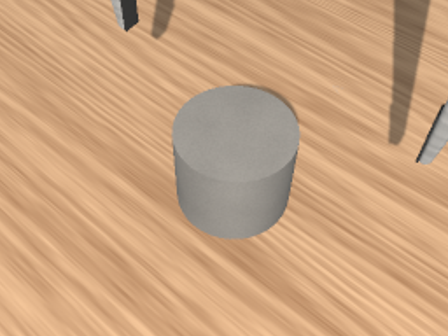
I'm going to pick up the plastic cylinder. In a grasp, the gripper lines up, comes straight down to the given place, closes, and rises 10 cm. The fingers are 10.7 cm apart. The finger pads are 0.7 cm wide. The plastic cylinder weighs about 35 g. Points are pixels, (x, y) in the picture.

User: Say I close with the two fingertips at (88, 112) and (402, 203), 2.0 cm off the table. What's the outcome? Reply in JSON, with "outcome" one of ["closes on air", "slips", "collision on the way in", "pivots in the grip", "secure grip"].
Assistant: {"outcome": "secure grip"}
